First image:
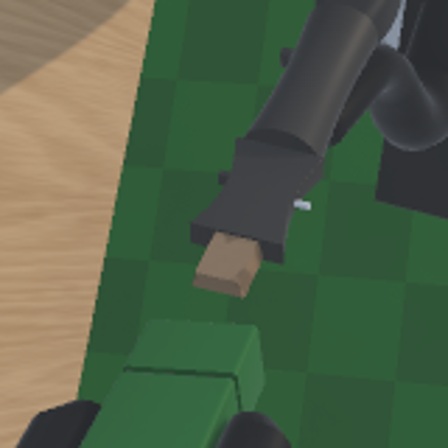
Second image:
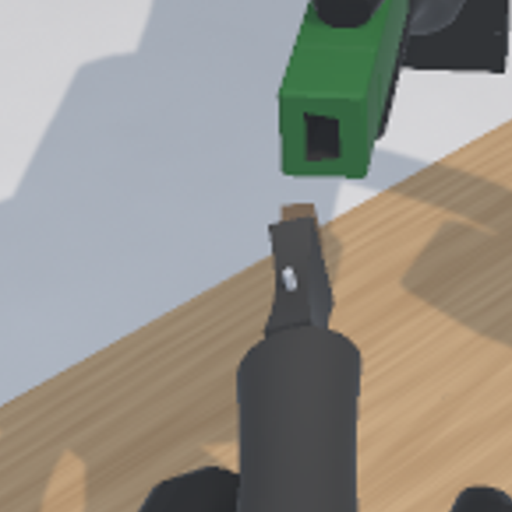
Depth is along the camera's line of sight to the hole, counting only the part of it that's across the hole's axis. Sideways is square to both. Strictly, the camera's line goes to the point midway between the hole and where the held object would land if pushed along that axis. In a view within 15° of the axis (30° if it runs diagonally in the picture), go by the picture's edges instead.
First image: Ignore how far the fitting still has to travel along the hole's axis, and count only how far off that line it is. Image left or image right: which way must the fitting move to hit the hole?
Image right
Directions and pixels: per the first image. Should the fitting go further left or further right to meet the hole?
right
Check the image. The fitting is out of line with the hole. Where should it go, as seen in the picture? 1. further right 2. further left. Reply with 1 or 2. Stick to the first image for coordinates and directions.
1
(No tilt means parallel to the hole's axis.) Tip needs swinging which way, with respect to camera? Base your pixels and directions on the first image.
Toward the camera.
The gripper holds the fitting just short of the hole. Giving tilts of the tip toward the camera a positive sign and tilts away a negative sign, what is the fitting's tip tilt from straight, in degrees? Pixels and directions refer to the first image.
-12°
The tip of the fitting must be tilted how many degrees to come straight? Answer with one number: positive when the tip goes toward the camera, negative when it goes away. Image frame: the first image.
+12°
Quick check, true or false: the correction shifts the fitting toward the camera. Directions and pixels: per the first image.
True
